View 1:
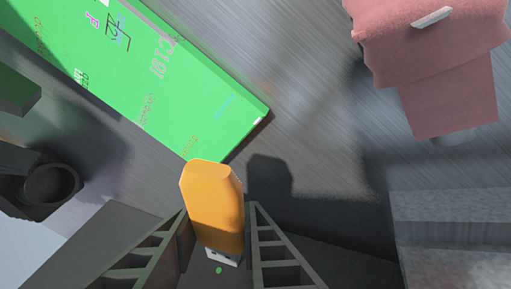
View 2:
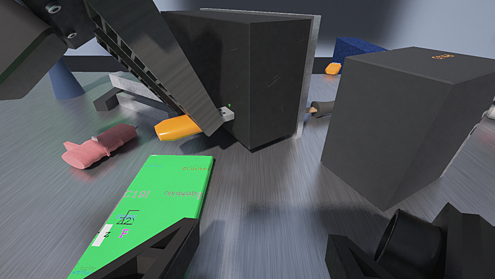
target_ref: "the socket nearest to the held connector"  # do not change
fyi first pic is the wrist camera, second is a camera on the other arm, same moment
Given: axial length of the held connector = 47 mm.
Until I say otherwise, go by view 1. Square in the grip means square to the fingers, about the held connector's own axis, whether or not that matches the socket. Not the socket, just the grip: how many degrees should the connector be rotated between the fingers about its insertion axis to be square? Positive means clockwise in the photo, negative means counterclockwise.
-21°
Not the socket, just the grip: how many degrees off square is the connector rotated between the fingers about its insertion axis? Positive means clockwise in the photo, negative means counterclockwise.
21°
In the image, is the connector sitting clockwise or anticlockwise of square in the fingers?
clockwise
